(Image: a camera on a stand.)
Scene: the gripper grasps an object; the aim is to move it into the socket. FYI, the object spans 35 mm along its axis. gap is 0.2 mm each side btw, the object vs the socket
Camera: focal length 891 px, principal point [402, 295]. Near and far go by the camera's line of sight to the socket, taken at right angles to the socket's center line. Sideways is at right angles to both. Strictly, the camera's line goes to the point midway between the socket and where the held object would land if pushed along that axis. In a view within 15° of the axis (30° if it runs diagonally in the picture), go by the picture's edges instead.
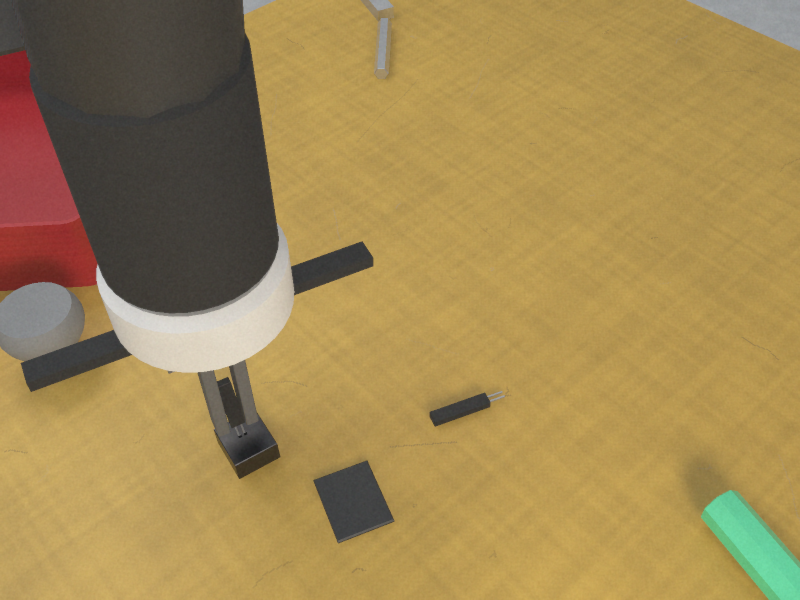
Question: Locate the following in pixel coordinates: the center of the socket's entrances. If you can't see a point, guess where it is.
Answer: [242, 434]
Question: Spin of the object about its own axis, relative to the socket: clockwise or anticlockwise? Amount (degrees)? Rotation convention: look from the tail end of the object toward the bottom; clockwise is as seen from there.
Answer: Hard to tell from this view: somewhere between 14° clockwise and 23° anticlockwise. A closer look or another angle would help.
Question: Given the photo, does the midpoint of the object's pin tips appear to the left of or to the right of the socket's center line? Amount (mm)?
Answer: 0.5 mm left
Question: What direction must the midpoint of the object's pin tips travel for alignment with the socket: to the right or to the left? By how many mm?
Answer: 0.5 mm right
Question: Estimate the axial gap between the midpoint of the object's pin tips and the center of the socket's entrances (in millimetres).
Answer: 1.4
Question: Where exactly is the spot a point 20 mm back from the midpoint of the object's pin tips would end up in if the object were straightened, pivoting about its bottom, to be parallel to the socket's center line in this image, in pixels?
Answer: [233, 406]
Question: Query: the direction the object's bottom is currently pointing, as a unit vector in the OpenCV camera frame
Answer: [0.09, 0.69, 0.71]
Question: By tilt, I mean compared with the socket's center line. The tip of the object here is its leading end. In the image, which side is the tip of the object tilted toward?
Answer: Right
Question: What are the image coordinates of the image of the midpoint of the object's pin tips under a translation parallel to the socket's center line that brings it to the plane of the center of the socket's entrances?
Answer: [241, 435]
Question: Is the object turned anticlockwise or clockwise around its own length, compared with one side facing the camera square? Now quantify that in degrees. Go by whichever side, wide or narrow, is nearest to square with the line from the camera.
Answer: Can't tell exactly from this view: probably between 8° clockwise and 30° anticlockwise. I'd look again from closer, or from another side.
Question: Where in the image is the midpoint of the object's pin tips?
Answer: [241, 433]
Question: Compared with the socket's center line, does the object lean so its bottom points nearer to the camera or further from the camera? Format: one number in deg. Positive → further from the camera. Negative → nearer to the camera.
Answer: -3
